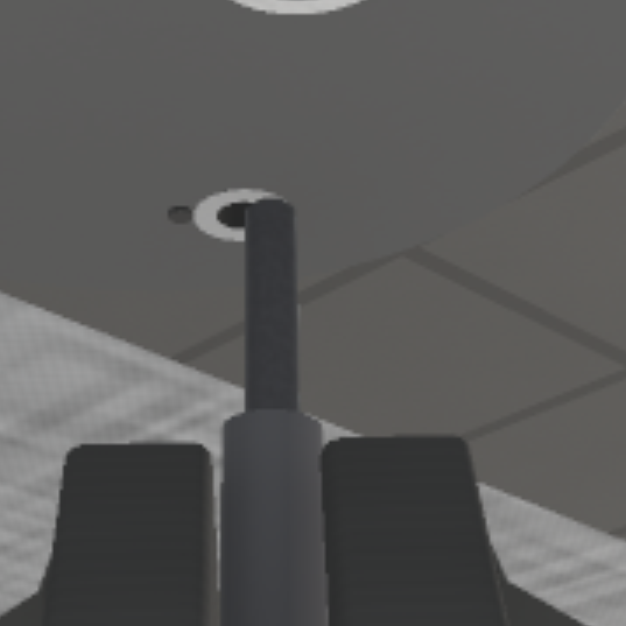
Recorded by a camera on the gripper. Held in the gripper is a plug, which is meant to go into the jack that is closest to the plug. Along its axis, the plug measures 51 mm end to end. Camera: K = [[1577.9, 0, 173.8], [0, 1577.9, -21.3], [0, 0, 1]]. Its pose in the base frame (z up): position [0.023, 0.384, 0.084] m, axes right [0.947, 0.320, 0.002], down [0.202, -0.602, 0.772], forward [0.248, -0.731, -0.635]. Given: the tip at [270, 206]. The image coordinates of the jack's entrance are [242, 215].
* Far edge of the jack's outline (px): [243, 228]
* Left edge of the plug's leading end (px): [252, 206]
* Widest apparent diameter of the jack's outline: 53 px
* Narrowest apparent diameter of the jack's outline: 28 px
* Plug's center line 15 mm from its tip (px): [271, 389]
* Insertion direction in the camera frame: [0.00, -0.77, 0.64]
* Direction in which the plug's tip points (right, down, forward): [0.03, -0.79, 0.61]
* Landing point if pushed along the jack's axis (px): [270, 204]
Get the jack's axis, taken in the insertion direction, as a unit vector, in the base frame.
[0.00, 0.00, -1.00]
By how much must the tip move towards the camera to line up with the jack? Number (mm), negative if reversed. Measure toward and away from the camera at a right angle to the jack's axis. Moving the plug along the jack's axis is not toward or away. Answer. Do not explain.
-1.5
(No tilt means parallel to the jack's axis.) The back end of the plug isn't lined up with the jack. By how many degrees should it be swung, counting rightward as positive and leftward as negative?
+2°
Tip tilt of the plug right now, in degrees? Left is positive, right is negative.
-2°
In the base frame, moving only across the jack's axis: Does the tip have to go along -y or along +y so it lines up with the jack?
-y
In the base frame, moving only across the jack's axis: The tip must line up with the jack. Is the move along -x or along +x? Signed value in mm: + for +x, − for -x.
-1.4
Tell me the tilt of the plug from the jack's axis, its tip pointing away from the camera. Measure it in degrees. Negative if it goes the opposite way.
-1
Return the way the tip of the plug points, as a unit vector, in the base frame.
[0.02, 0.03, -1.00]
